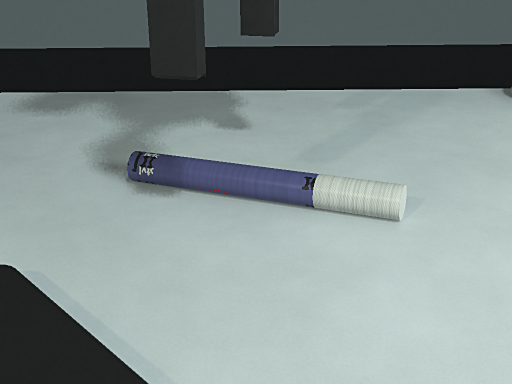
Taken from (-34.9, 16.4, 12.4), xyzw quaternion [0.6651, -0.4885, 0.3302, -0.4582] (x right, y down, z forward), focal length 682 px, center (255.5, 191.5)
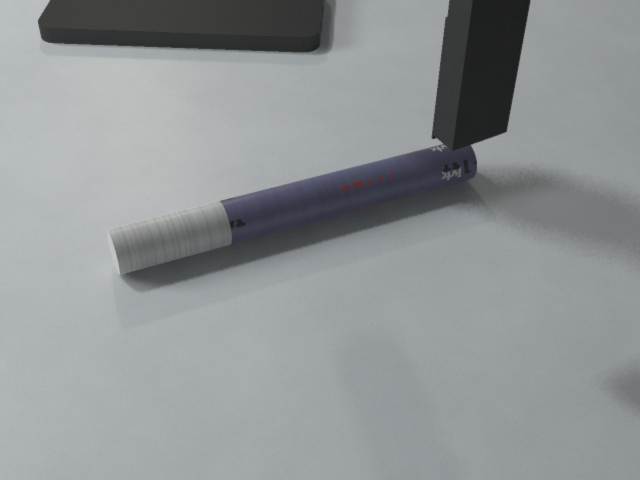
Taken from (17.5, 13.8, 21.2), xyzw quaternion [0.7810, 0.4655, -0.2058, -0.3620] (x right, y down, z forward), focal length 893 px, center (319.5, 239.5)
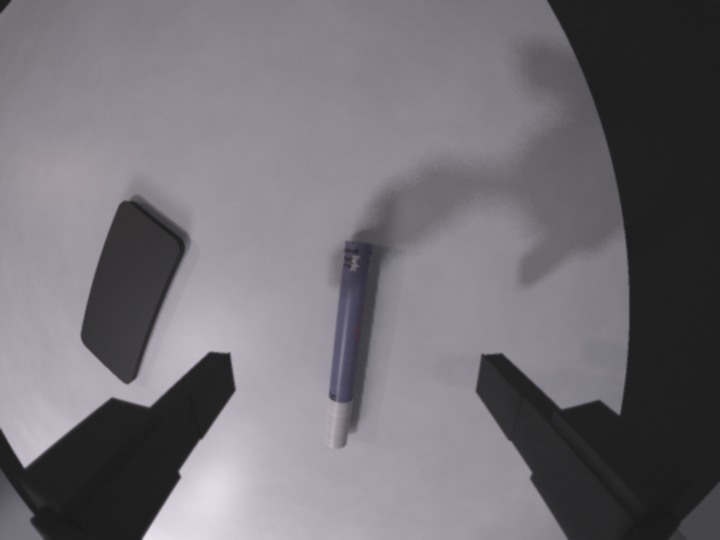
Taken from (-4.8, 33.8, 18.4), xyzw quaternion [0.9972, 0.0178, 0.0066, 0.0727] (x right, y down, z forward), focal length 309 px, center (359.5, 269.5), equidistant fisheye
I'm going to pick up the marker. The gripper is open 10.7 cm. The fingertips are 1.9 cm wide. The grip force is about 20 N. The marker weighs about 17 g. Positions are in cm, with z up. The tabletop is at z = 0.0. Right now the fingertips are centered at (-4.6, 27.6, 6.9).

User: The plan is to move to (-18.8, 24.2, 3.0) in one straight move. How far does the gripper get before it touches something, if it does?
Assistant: All the way

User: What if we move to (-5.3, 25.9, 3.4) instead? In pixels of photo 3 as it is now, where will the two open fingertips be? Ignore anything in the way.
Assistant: (247, 369) and (439, 372)

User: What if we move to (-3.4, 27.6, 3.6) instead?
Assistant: (277, 345) and (476, 344)

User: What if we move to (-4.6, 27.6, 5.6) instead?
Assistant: (243, 359) and (468, 360)

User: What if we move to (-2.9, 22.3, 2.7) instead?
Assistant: (294, 418) and (464, 414)
